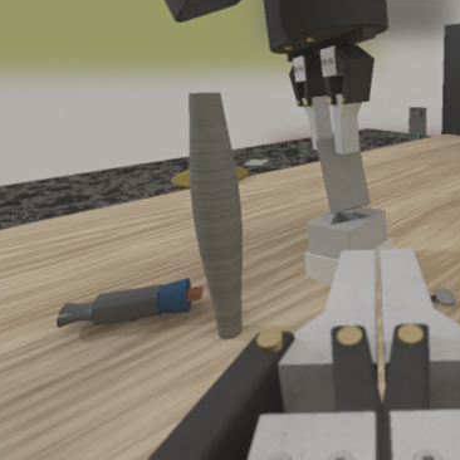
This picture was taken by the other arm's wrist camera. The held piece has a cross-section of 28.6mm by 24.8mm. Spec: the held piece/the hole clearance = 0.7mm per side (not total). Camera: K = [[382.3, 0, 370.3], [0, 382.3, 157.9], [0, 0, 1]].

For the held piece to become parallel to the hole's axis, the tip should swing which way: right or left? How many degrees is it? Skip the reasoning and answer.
left, 5°
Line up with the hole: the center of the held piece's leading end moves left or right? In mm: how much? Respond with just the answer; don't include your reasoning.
left, 2 mm
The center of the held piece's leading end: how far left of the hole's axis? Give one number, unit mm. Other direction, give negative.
-2
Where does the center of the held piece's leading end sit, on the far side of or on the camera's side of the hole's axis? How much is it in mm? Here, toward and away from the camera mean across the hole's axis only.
Can't tell exactly from this view: probably between 2 mm to the camera's side and 10 mm to the far side. A closer look or another angle would help.
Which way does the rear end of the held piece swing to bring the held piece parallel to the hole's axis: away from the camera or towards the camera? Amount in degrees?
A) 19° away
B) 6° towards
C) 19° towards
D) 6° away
B
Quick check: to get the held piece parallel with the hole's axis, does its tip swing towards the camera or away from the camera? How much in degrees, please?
away, 6°
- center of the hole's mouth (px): (346, 216)
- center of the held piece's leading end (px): (348, 208)
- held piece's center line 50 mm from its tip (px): (334, 137)
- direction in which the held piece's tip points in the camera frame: [0.19, 0.98, 0.08]
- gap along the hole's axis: 5 mm
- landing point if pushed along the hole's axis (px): (349, 215)
